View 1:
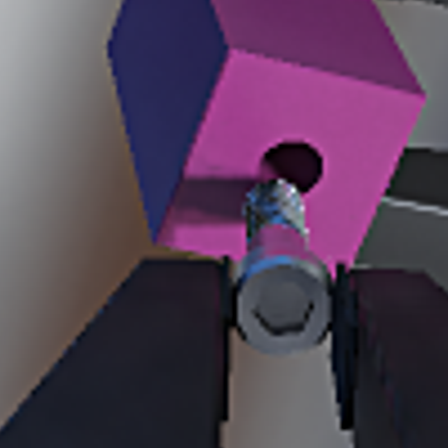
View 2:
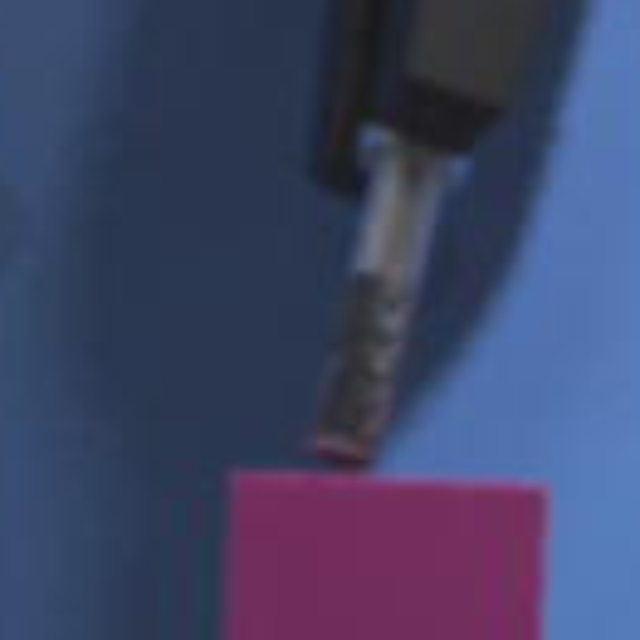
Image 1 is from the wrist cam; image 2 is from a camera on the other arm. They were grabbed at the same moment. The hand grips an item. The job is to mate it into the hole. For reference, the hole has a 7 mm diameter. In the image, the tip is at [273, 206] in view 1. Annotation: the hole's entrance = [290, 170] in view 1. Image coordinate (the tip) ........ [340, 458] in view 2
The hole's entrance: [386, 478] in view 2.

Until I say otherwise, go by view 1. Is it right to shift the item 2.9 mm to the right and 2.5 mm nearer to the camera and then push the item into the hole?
No. Swing the item's rear end 3.9° to the right and 17.8° further from the camera, pivoting on its tip. Then make that move, and guide it straight in.
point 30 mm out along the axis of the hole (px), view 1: [357, 345]
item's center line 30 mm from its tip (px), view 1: [283, 307]
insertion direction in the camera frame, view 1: [-0.10, -0.45, 0.89]
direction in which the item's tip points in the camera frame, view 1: [0.07, -0.21, 0.98]
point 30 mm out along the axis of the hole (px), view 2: [401, 106]
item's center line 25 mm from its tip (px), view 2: [408, 178]
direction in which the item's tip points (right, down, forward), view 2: [-0.25, 0.95, -0.20]
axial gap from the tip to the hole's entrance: 1.6 mm
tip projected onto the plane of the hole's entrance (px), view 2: [339, 477]
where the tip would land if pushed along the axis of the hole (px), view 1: [270, 198]
